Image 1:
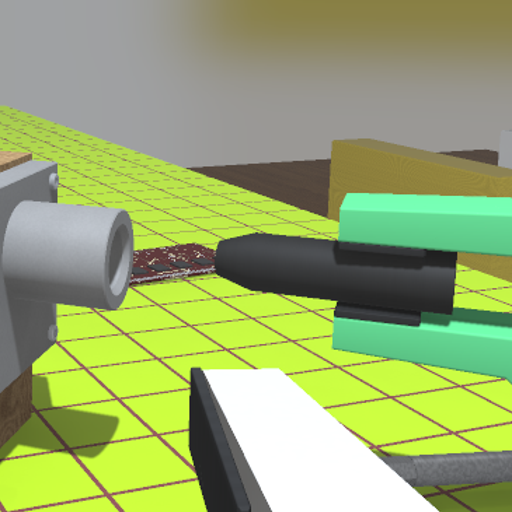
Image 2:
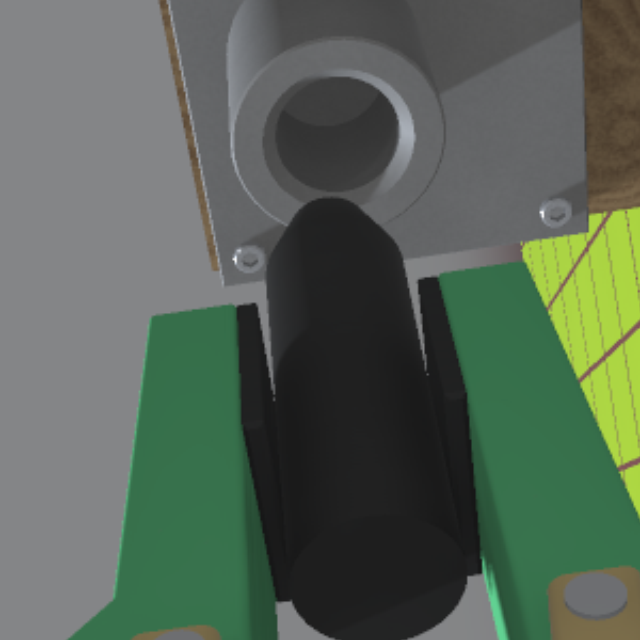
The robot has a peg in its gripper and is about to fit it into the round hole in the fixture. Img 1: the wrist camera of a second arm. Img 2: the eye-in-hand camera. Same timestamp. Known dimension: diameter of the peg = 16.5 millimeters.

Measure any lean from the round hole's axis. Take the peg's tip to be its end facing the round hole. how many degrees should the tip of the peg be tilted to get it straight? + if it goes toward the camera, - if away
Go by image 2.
-2.3°
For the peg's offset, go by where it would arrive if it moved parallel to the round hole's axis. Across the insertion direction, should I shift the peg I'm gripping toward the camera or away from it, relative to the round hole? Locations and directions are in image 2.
I should shift it away from the camera.
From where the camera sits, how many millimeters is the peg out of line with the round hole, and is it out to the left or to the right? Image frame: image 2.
3.1 mm, to the left
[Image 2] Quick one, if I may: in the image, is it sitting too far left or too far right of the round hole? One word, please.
left
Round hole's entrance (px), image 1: (119, 259)
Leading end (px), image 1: (219, 257)
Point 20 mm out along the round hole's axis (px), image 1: (186, 266)
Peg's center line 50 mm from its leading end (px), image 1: (404, 278)
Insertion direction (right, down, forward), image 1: [-0.93, -0.07, 0.36]
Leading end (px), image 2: (329, 232)
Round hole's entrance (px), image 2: (338, 141)
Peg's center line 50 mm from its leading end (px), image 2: (366, 495)
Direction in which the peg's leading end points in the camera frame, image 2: [-0.05, -0.62, 0.78]
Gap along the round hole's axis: 28.9 mm
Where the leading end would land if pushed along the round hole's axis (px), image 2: (314, 132)
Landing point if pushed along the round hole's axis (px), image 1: (121, 247)
